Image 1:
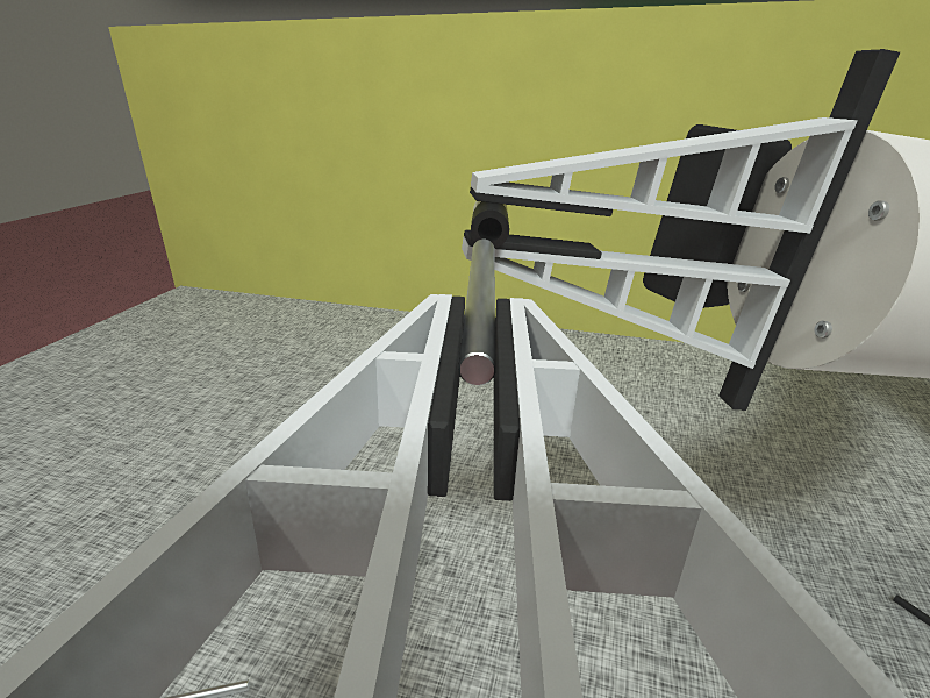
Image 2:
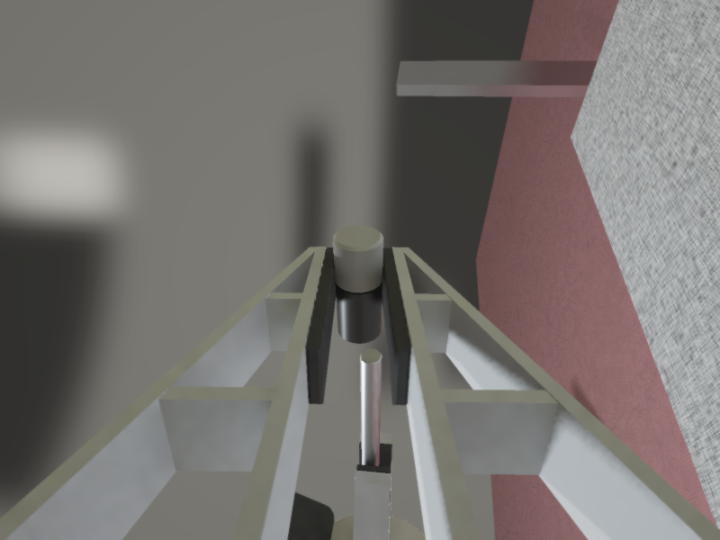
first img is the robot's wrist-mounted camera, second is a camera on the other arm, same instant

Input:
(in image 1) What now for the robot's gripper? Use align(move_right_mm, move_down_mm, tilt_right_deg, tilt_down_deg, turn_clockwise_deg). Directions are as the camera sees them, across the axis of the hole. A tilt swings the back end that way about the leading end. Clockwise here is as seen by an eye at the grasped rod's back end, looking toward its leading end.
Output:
align(1.4, -2.5, 0, 0, 0)
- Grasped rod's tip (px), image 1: (483, 249)
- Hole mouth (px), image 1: (489, 229)
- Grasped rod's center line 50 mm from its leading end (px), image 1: (478, 336)
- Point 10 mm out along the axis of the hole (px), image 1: (489, 239)
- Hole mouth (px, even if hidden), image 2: (359, 328)
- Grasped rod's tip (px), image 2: (370, 355)
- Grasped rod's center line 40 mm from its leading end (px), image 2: (370, 452)
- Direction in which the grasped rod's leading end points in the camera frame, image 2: [-0.02, -0.82, -0.57]
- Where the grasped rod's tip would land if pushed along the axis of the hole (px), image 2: (371, 325)
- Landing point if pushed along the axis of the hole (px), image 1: (484, 239)

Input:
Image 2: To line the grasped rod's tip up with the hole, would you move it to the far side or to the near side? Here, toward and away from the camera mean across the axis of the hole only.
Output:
Near side

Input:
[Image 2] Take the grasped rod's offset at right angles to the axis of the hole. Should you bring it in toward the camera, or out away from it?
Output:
In toward the camera
